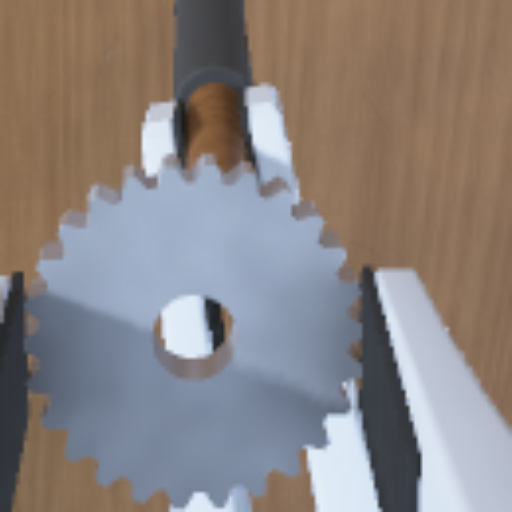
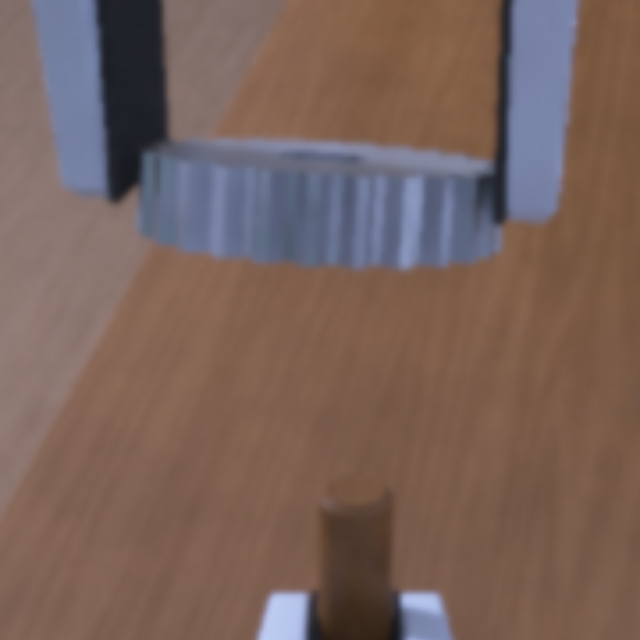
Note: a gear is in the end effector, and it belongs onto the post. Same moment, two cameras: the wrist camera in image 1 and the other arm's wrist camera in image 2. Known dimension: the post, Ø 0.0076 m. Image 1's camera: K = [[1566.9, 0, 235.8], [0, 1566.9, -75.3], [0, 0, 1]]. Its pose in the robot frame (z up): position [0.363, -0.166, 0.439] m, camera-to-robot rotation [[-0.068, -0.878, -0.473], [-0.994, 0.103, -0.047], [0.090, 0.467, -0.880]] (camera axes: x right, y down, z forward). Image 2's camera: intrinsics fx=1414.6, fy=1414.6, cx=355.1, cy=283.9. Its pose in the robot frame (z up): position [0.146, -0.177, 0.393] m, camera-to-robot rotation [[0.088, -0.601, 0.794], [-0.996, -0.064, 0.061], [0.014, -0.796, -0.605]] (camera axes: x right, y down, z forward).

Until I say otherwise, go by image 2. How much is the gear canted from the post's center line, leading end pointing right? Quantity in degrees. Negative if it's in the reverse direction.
-3
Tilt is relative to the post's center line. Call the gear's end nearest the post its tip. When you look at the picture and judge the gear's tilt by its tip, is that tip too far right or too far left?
The tip is too far left.
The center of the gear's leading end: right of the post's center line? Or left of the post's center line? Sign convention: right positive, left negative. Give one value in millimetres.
-3.3
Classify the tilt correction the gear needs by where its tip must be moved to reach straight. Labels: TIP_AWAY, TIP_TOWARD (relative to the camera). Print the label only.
TIP_AWAY
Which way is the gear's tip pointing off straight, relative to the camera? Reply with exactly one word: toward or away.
toward
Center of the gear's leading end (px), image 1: x=192, y=317
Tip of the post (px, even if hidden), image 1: x=219, y=206
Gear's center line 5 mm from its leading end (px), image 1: x=194, y=330
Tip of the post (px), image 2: x=355, y=489
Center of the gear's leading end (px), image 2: x=319, y=237
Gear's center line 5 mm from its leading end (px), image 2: x=322, y=183
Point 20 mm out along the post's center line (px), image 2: x=355, y=304
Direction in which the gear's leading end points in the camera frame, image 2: [-0.06, 0.98, 0.18]
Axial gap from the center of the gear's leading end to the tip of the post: 26.8 mm
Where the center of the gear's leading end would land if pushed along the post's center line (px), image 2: x=322, y=490
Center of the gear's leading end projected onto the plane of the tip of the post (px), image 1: x=191, y=212
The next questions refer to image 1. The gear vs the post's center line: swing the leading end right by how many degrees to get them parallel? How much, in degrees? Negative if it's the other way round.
2
